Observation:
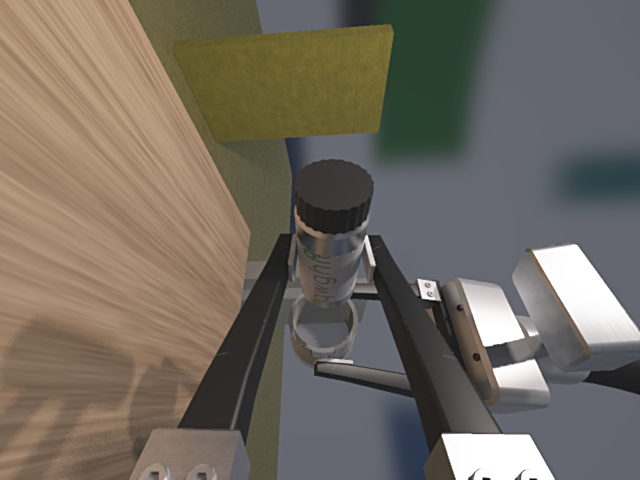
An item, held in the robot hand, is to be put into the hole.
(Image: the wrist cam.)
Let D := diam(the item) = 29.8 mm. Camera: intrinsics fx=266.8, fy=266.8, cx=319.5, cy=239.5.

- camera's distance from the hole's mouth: 17.5 cm
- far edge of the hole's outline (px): [324, 289]
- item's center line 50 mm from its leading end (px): [331, 226]
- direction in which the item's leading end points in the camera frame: [-0.01, 0.63, 0.78]
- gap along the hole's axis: 27.7 mm
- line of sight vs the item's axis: 29°
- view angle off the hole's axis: 23°
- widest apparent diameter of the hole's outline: 61 px
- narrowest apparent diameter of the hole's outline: 58 px
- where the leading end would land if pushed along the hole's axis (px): [326, 306]
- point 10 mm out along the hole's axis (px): [323, 310]

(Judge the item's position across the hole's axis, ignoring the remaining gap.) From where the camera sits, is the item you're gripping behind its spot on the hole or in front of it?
Behind

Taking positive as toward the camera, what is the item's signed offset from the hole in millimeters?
-7.2 mm
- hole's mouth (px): [323, 316]

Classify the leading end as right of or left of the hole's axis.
right

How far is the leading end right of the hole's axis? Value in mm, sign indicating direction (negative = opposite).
1.6
